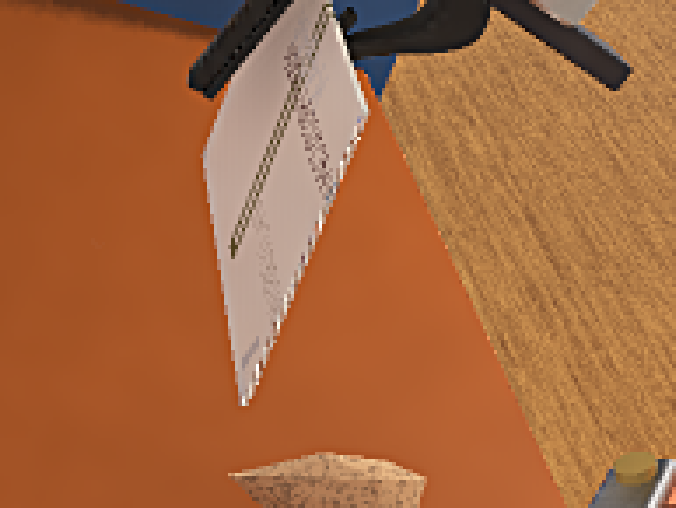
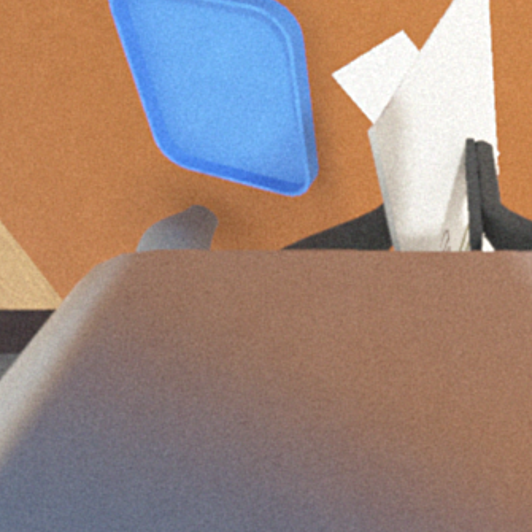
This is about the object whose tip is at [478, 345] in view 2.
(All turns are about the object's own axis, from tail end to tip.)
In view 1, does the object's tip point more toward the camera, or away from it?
toward
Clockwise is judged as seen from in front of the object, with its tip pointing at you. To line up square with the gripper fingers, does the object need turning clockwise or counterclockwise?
clockwise
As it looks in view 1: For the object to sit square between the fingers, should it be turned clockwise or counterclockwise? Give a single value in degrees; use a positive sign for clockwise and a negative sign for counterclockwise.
16
